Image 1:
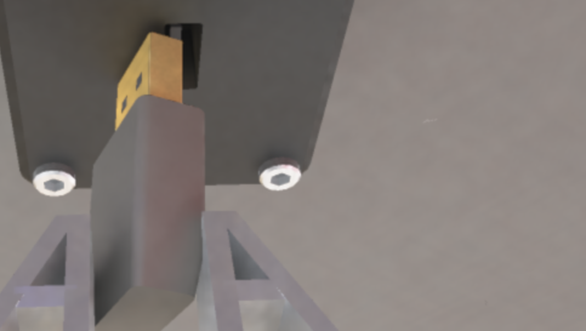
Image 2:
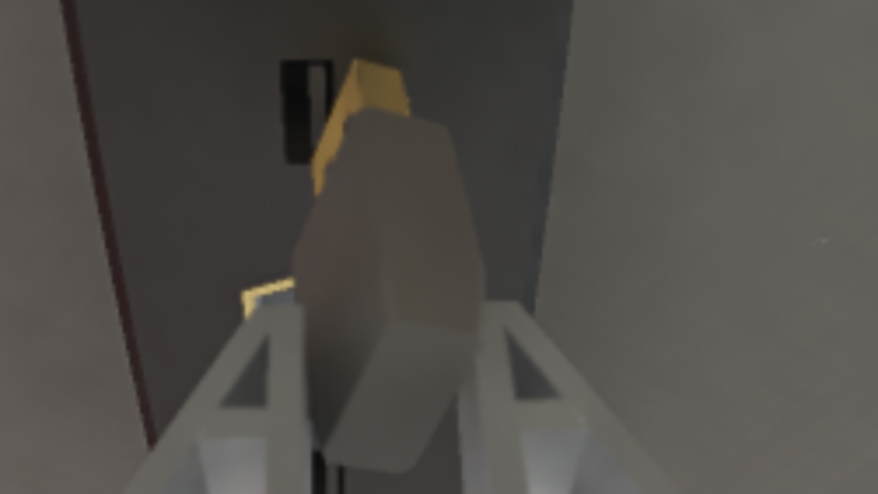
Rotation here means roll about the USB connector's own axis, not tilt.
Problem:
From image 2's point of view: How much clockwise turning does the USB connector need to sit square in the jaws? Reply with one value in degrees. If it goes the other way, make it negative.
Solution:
-21
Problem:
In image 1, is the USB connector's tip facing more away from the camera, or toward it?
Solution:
Away
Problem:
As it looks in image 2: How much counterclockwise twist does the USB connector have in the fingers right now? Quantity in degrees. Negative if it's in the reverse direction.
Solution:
-21
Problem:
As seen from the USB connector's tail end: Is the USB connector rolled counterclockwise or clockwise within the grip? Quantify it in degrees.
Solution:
21° clockwise
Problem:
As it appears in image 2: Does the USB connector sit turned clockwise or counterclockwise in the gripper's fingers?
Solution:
Clockwise
